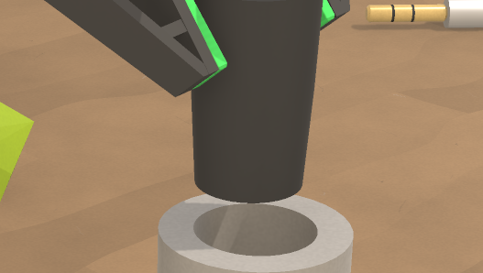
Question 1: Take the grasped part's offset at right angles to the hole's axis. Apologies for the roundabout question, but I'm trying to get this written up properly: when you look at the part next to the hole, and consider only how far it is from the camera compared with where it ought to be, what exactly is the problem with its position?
It's too far from the camera

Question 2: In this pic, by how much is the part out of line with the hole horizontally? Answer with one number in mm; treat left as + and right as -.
+2 mm
